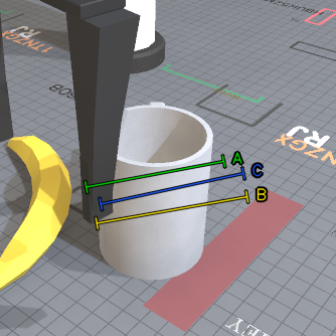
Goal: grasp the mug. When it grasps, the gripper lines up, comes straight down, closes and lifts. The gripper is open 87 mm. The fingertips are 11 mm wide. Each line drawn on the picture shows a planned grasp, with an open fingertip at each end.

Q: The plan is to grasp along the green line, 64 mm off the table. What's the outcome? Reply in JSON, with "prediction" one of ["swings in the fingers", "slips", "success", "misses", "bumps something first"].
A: {"prediction": "success"}
